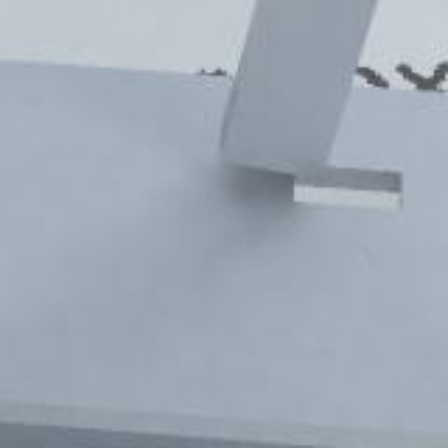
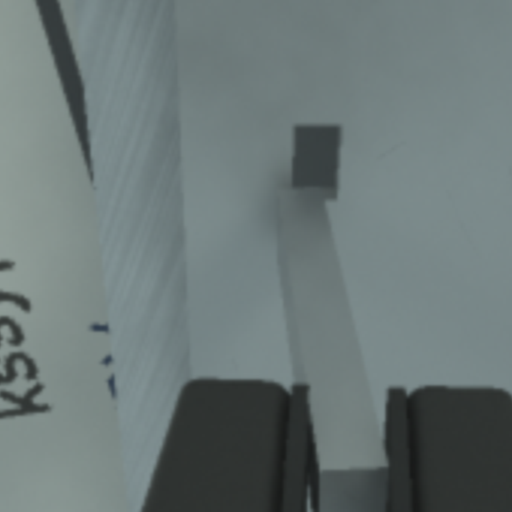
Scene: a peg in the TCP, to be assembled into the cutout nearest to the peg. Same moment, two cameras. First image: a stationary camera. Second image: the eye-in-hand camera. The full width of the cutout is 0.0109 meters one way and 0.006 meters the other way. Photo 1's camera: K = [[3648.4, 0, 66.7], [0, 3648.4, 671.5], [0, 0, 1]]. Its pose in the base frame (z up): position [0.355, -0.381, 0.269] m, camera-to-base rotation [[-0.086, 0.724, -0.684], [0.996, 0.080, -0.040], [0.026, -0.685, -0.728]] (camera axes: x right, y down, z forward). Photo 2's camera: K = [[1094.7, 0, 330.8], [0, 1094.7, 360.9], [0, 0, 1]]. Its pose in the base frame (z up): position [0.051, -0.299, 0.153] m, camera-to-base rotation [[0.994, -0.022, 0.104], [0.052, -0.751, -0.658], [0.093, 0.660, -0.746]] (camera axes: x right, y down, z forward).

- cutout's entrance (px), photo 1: (348, 186)
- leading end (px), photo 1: (271, 152)
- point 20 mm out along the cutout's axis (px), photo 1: (364, 26)
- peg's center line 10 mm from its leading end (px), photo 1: (294, 75)
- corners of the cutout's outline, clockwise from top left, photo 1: (295, 164), (402, 172), (401, 209), (293, 201)
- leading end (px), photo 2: (299, 226)
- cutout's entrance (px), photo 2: (316, 163)
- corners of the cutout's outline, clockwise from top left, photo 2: (293, 124), (342, 124), (337, 200), (291, 200)
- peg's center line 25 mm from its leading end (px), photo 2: (316, 323)
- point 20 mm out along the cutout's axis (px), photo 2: (331, 257)
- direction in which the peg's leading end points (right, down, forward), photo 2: [-0.10, -0.53, 0.84]
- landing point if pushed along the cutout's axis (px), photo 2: (298, 217)
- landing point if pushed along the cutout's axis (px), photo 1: (269, 168)
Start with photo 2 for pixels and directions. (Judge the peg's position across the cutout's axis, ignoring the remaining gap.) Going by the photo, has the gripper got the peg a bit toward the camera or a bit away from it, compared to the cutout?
A bit away from the camera, 7.6 mm.
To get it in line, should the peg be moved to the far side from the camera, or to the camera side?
To the camera side, 7.6 mm.
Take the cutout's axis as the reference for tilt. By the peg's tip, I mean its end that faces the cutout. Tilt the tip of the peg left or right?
Right
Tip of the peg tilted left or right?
Left
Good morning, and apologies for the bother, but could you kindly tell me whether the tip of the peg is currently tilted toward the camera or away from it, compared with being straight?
Away
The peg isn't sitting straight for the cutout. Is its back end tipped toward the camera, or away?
Toward
